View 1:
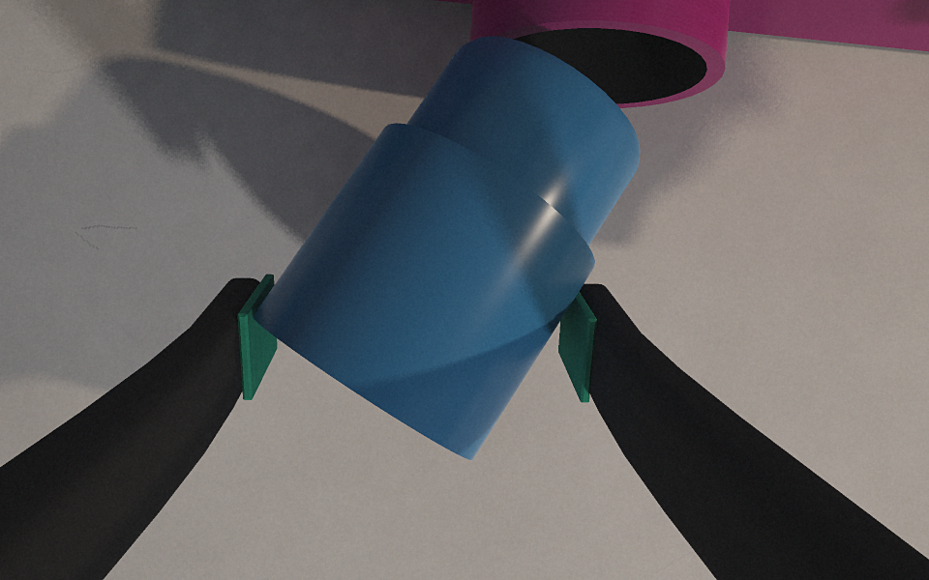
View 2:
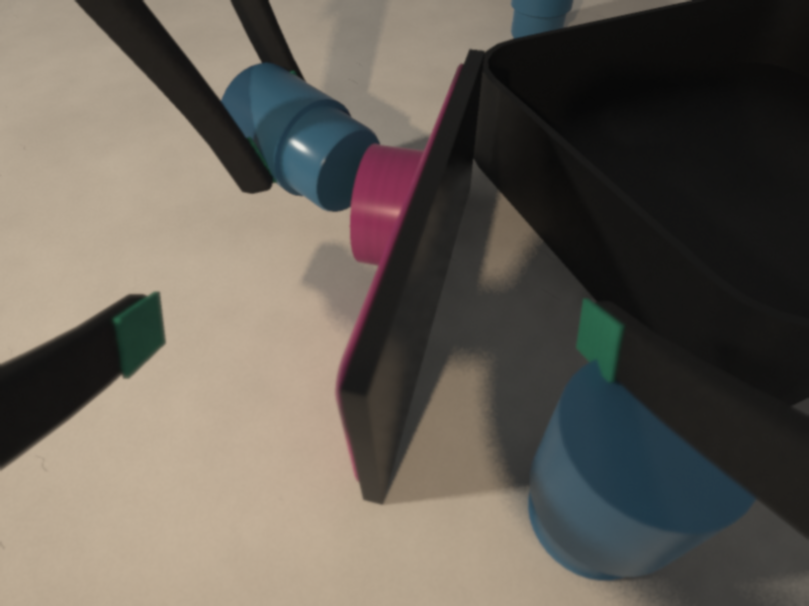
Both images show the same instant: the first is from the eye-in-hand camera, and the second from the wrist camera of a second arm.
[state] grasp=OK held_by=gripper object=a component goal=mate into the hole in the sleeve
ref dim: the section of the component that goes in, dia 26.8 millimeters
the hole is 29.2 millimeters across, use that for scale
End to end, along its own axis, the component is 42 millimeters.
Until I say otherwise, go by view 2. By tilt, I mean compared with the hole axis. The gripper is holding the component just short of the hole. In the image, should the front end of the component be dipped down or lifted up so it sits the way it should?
up

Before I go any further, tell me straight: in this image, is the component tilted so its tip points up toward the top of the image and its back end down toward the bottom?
No

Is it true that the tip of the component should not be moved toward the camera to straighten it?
Yes

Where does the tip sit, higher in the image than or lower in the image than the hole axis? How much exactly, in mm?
8.1 mm higher

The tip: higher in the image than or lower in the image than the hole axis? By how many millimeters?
8.1 mm higher
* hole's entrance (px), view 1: (592, 71)
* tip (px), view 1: (549, 107)
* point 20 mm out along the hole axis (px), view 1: (581, 219)
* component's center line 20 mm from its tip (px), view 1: (463, 237)
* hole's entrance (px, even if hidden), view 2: (368, 204)
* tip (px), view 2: (350, 172)
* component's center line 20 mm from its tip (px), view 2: (305, 142)
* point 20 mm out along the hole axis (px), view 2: (303, 194)
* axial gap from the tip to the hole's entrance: 7.0 mm
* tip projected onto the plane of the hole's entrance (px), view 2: (373, 176)
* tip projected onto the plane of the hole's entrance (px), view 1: (554, 52)

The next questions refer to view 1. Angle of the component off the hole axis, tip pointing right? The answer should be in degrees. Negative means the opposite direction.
27.3

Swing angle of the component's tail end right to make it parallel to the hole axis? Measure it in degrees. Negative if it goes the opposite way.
27.3
